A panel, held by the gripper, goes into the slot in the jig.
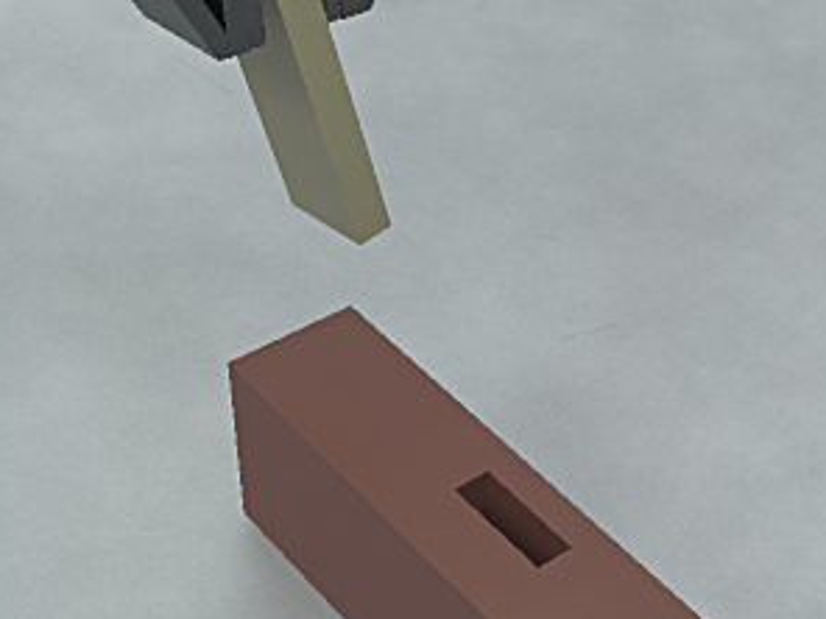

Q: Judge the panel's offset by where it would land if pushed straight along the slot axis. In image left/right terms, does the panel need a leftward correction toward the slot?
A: No
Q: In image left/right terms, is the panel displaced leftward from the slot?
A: Yes
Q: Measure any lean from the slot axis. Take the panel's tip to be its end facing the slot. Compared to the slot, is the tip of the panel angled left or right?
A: Right.
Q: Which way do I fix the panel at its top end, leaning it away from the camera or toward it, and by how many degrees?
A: Toward the camera, 3°
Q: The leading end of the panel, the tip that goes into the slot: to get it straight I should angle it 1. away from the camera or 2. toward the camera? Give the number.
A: 1
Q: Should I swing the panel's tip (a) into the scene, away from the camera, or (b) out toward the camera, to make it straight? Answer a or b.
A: a
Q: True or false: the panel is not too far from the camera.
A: False
